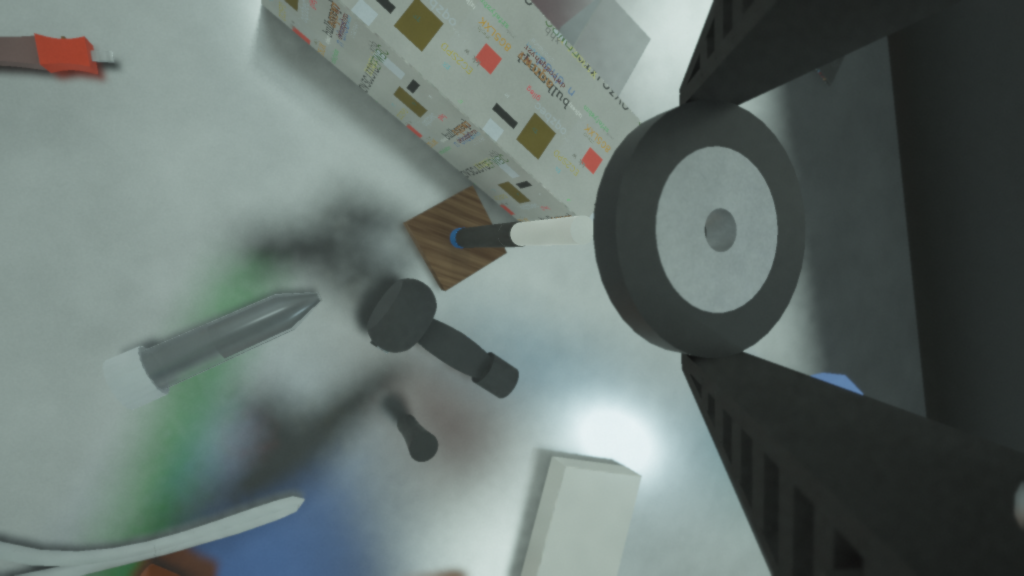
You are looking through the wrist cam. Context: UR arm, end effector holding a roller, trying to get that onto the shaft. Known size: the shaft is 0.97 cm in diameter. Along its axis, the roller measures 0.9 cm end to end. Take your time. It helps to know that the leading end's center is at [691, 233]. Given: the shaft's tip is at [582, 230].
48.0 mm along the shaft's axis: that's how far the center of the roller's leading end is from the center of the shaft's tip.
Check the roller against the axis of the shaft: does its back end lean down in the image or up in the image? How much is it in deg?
up, 2°

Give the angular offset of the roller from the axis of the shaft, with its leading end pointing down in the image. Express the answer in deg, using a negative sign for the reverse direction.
2

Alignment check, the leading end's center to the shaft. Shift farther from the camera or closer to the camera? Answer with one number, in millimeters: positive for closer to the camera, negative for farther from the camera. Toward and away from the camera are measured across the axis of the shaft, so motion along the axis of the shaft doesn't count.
0

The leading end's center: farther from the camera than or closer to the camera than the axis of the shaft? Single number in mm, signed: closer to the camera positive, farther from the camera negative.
0

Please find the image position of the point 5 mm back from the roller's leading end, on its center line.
[707, 231]

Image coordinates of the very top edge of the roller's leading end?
[685, 111]

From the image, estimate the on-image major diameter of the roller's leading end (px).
241 px

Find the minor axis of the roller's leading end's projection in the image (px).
181 px

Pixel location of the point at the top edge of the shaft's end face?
[582, 215]

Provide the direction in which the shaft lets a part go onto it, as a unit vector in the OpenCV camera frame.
[-0.42, -0.07, 0.90]

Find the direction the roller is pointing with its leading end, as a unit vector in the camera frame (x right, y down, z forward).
[-0.42, -0.03, 0.91]

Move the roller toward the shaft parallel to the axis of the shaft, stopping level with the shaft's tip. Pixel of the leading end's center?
[583, 237]
